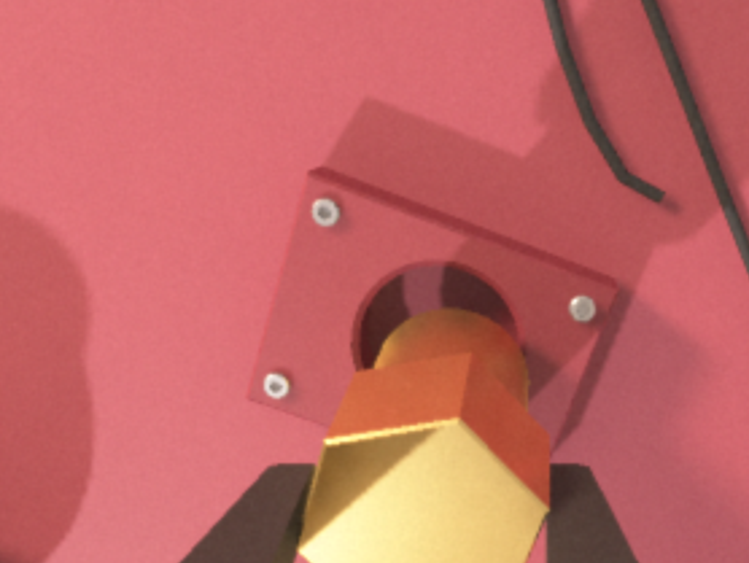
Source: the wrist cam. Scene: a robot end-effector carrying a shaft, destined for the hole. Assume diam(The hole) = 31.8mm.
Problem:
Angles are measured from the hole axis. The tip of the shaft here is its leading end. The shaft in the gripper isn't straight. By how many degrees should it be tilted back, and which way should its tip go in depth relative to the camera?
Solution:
7°, tip away from the camera
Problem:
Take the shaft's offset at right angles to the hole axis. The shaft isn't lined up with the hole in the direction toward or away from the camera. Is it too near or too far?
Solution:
Too far
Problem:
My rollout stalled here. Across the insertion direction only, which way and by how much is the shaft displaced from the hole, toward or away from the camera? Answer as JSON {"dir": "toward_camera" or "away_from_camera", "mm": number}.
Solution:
{"dir": "away_from_camera", "mm": 4.1}
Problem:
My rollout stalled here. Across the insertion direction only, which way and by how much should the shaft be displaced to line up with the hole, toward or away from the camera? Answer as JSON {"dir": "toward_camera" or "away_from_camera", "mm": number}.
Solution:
{"dir": "toward_camera", "mm": 4.1}
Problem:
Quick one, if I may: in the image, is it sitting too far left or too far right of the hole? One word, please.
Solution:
right
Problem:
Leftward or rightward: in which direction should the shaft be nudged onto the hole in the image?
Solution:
Leftward
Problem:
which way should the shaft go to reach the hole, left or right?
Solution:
left
